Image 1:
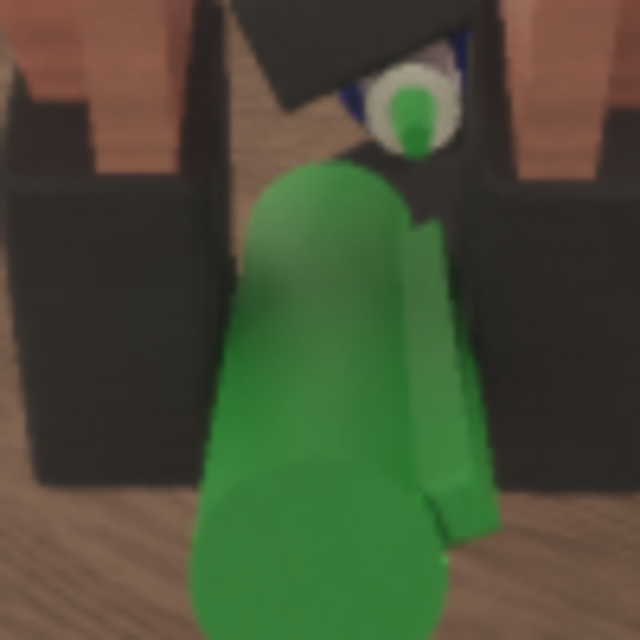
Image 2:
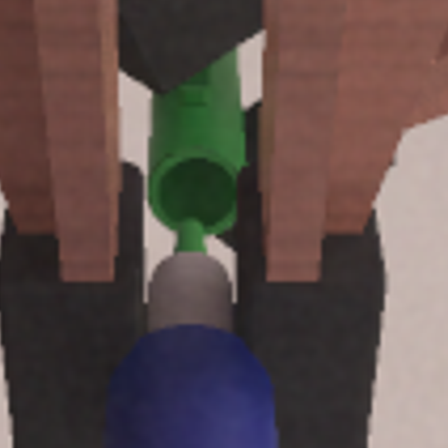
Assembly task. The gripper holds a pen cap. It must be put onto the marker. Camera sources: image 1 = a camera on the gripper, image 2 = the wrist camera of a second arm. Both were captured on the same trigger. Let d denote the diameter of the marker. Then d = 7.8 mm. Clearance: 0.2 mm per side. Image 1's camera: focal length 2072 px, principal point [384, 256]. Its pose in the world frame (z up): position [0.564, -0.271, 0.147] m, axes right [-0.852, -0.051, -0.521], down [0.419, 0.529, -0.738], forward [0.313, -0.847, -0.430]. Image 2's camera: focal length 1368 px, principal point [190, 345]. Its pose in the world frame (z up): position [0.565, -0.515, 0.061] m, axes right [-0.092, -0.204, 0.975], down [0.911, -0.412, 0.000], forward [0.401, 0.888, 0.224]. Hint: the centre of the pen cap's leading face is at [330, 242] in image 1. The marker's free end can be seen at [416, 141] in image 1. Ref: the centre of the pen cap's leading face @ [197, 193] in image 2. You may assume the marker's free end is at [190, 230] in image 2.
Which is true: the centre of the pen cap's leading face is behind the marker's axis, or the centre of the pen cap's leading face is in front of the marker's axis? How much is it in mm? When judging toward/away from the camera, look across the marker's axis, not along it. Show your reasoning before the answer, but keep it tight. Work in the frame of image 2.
Image 2: leading end at [197, 193], marker at [190, 230]
Image 1: leading end at [330, 242], marker at [416, 141]
Let g be the gap along the axis, d the offset away from image 2's camera, and s the offset to the right in image 2
s ≈ 0.7 mm
In image 2 it looks 3.7 mm out along the axis: 0.5 g - 0.87 d = 3.7
In image 1 it looks -6.1 mm across the axis (right is positive): -0.95 d - 0.3 s = -6.1
Solving: g = 18.2 mm, d = 6.2 mm
Answer: Behind, 6.2 mm
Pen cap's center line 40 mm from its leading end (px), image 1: [320, 503]
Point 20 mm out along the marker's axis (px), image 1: [425, 219]
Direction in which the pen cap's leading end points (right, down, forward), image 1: [-0.01, -0.30, 0.95]
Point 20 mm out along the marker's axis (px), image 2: [190, 131]
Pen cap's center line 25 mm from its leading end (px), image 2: [196, 92]
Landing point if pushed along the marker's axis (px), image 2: [197, 289]
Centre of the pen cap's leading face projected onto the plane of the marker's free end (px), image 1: [333, 167]

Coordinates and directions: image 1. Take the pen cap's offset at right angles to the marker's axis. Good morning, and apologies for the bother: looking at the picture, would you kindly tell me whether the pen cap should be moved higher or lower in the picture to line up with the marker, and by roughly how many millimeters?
Higher, by 1.9 mm
